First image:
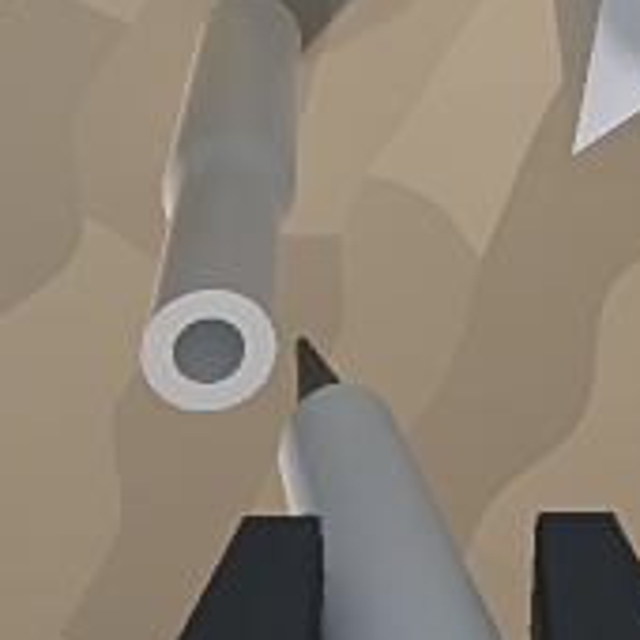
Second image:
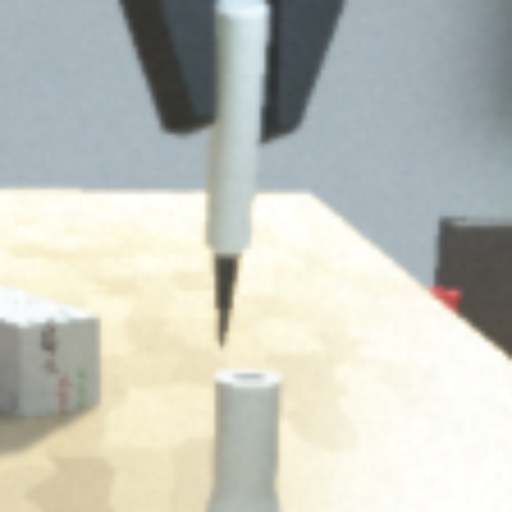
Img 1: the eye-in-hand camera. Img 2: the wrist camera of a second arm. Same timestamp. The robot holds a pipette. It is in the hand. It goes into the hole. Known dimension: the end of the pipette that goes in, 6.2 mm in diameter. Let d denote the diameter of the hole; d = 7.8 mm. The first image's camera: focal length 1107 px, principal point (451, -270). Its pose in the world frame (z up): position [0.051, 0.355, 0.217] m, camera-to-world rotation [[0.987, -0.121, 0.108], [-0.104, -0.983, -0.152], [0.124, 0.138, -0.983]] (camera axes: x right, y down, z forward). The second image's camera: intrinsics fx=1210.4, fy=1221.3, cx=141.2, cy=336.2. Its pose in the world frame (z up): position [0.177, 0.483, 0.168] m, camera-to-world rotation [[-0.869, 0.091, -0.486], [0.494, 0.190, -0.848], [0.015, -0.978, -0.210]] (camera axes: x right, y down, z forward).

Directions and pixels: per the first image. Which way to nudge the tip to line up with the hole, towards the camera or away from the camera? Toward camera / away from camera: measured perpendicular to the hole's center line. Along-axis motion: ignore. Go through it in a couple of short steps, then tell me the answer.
The first image: tip at (302, 342), hole at (209, 350)
The second image: tip at (221, 347), hole at (248, 377)
Let g be the gap along the axis, d the offset away from the first image's camera, and s the offset to the right in the first image
s ≈ 9.6 mm
In the first image it looks -1.1 mm out along the axis: 0.6 g + 0.8 d - 0.05 s = -1.1
In the second image it looks 5.9 mm out along the axis: 0.97 g + 0.22 d - 0.1 s = 5.9
Solving: g = 8.7 mm, d = -7.3 mm
=> Away
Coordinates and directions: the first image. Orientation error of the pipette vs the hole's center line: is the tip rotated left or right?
Left
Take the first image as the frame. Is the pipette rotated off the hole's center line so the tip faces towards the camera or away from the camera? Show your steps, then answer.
Tip at (302, 342)
30 mm back along its center line: (350, 480)
If it were straight, that would be at (298, 616)
The difference has a component of 115.0 px towards the camera
At about 11.94 px/mm, that's 115.0 / 11.94 = 9.6 mm
Its back end leans asin(9.6 / 30) = 19° that way, so its tip points away from the camera
=> Away
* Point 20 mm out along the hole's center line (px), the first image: (189, 502)
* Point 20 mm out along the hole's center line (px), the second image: (251, 285)
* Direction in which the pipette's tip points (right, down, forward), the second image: [-0.02, 0.85, 0.53]
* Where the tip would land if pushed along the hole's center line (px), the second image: (220, 388)
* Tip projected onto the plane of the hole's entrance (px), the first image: (302, 288)
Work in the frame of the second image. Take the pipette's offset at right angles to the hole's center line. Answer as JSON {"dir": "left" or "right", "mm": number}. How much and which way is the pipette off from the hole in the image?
{"dir": "left", "mm": 5.9}
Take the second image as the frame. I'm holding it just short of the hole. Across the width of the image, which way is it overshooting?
To the left.
